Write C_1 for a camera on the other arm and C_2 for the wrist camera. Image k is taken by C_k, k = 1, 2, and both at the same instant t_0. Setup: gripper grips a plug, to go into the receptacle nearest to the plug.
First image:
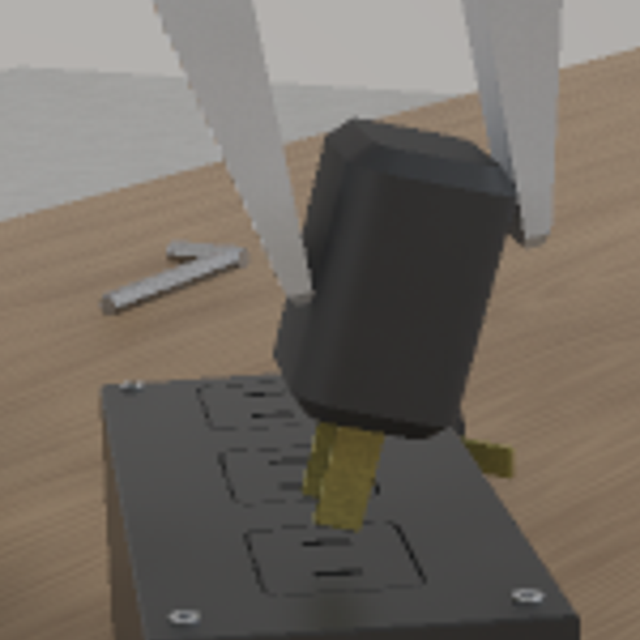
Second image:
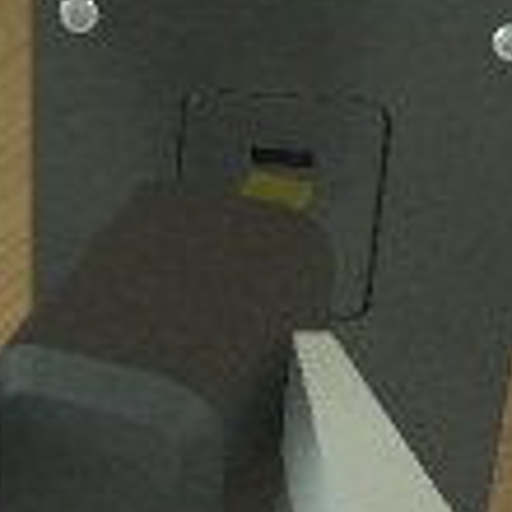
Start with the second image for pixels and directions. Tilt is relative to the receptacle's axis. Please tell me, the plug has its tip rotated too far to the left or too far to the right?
Too far to the right.
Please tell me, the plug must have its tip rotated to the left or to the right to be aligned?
To the left.
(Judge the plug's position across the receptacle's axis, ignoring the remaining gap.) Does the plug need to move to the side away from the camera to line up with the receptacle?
Yes
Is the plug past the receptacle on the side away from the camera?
No
